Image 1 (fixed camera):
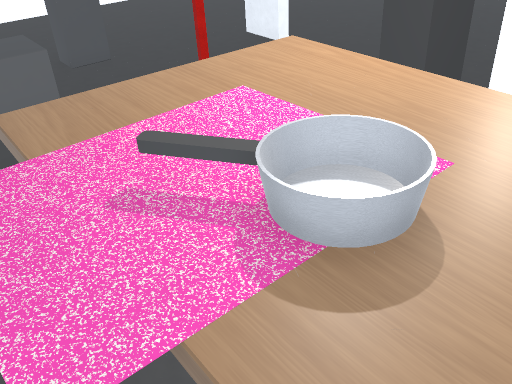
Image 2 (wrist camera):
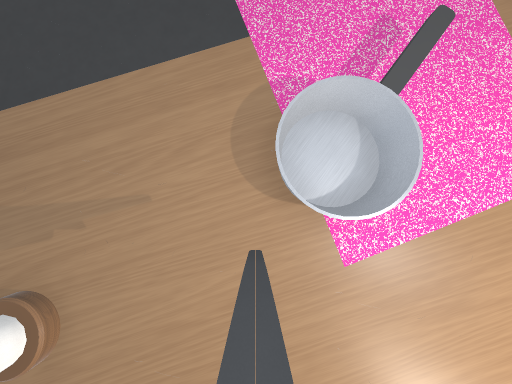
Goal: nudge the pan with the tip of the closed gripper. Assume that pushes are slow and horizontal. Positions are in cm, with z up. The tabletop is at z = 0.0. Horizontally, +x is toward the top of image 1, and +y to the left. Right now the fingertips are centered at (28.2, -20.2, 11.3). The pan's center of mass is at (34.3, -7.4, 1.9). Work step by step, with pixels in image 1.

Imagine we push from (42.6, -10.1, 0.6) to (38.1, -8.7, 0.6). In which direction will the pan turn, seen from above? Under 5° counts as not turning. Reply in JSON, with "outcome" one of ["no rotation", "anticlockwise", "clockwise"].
Center of mass: (332, 183)
Path: (347, 151) to (340, 173)
Looking along the push, its line passes 0.1 cm left of the center of mass.
That leaves almost no lever to turn it.
Answer: {"outcome": "no rotation"}
